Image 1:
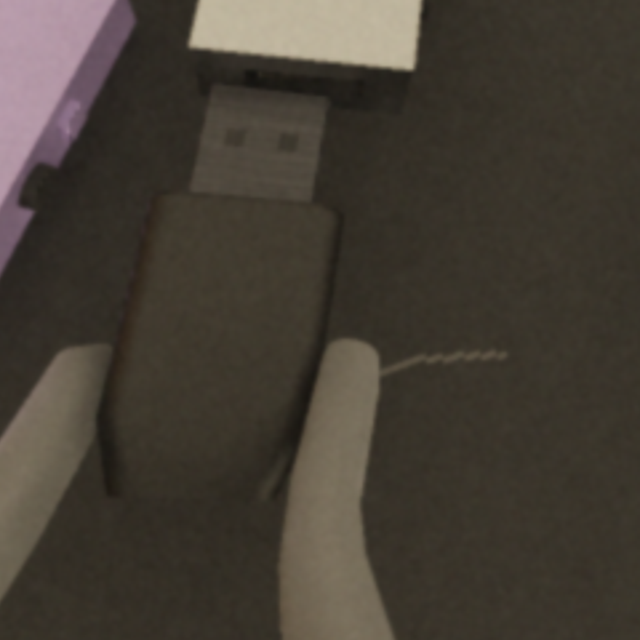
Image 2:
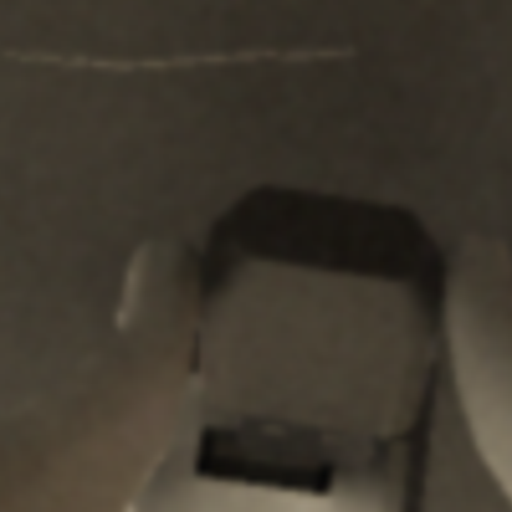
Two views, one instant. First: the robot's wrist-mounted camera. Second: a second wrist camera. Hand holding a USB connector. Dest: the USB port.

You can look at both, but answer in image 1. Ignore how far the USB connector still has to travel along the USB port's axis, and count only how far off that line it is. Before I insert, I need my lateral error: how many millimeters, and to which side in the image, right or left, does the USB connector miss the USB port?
3.0 mm, left
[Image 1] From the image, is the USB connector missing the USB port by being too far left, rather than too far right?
Yes
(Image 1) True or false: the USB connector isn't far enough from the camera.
False
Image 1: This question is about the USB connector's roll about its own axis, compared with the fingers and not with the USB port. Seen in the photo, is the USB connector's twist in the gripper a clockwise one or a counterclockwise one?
It's a clockwise twist.
